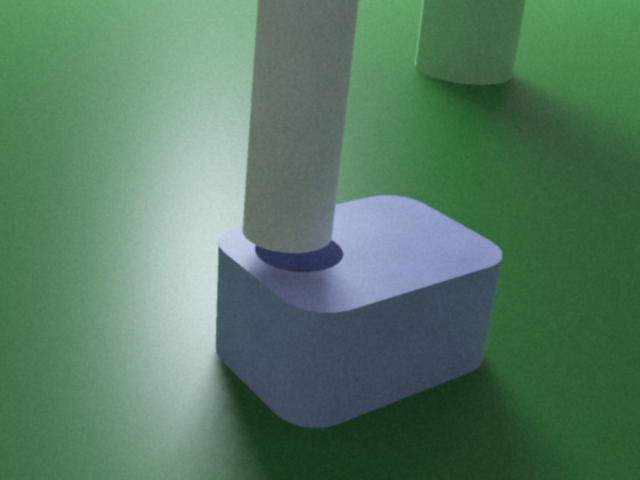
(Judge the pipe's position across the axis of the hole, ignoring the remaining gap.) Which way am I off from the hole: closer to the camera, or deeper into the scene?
Closer to the camera.

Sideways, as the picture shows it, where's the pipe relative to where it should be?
Too far left

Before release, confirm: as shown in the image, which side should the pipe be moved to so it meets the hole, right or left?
Right
